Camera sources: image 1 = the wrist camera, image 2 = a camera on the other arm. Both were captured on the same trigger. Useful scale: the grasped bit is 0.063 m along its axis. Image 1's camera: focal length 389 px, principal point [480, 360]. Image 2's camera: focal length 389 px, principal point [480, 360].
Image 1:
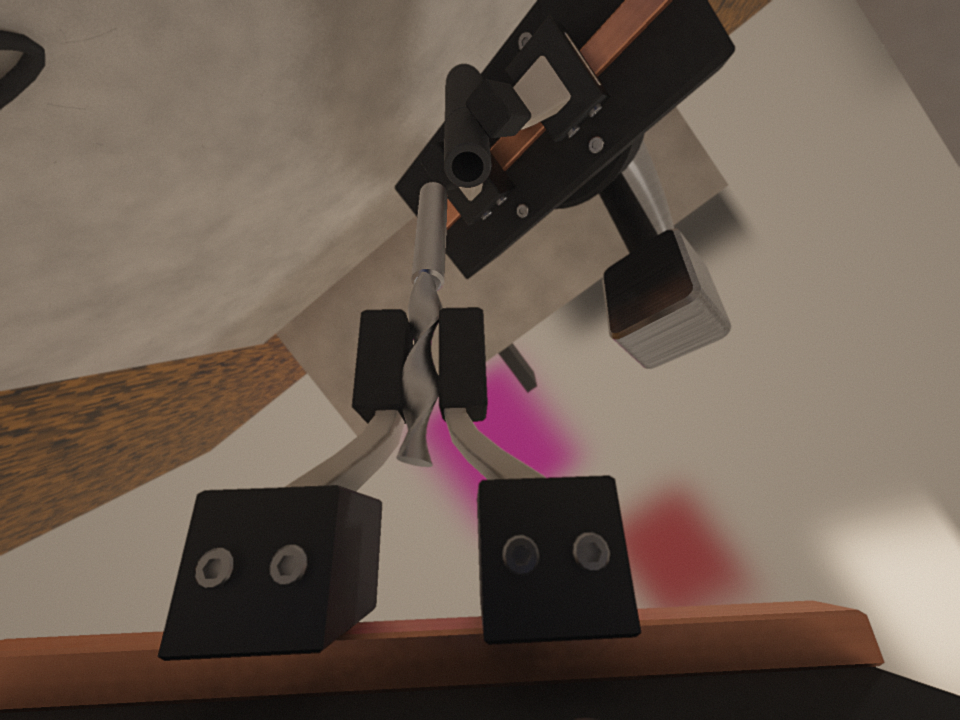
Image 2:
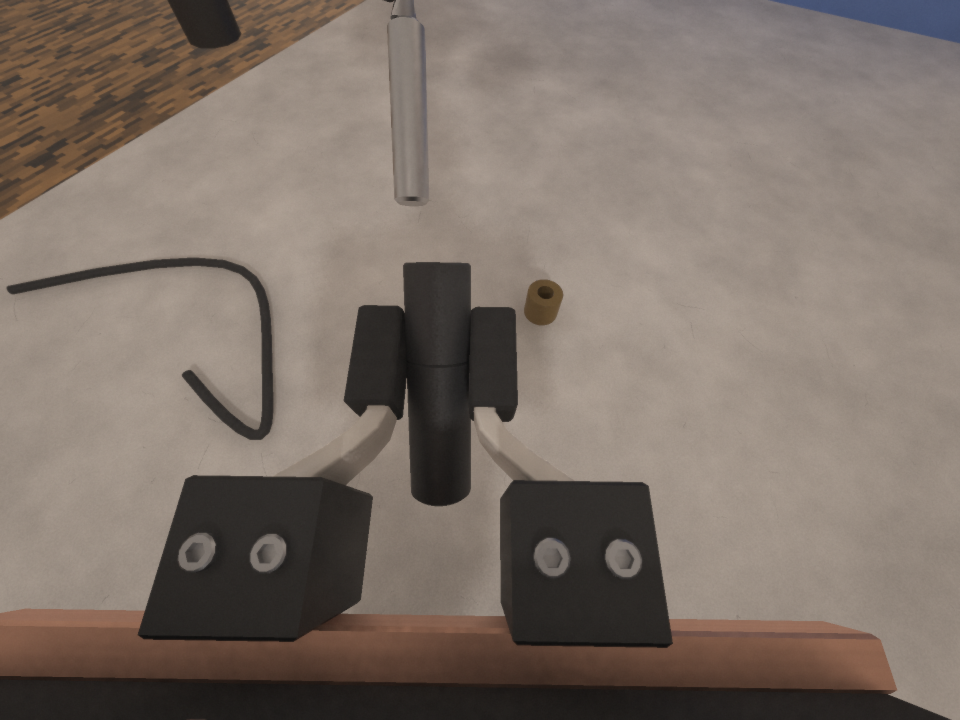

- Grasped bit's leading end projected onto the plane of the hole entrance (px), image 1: [435, 166]
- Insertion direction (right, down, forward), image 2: [-0.01, 0.98, 0.21]
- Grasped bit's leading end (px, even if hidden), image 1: [434, 193]
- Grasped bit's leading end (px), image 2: [412, 203]
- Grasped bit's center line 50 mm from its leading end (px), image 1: [420, 383]
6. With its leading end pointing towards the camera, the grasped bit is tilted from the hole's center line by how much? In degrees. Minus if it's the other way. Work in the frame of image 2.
1.1
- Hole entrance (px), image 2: [437, 263]
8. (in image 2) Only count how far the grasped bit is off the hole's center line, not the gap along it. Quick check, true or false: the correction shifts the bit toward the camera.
True
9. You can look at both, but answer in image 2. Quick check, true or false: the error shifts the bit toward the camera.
False
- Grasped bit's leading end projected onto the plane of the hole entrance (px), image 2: [413, 263]
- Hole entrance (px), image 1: [467, 167]
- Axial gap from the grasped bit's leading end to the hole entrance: 11 mm
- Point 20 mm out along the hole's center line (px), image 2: [435, 135]
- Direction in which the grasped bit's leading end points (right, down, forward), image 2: [0.00, 0.98, 0.20]
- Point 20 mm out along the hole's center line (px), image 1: [469, 220]
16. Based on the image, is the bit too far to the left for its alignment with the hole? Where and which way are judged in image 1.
Yes
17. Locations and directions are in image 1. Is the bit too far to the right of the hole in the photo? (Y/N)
N
